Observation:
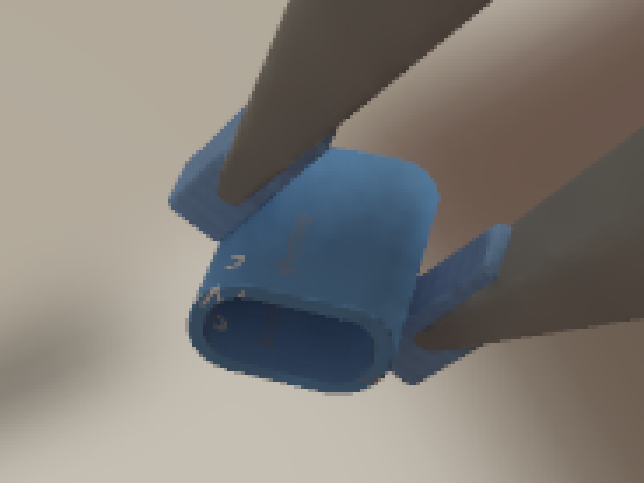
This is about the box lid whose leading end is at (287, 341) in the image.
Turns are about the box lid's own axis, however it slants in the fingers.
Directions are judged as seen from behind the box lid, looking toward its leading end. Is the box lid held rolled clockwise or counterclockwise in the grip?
Clockwise

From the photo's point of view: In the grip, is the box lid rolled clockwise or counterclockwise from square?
Counterclockwise

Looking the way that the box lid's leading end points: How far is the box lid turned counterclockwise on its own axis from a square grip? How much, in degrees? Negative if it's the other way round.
-30
